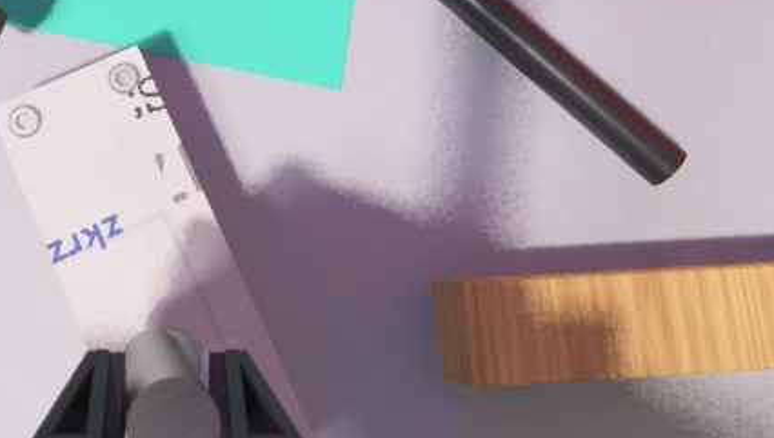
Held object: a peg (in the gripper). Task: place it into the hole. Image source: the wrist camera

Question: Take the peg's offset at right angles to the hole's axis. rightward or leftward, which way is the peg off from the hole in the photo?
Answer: leftward

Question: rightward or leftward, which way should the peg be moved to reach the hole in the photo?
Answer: rightward

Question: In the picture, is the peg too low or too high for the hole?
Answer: It's too high in the picture.
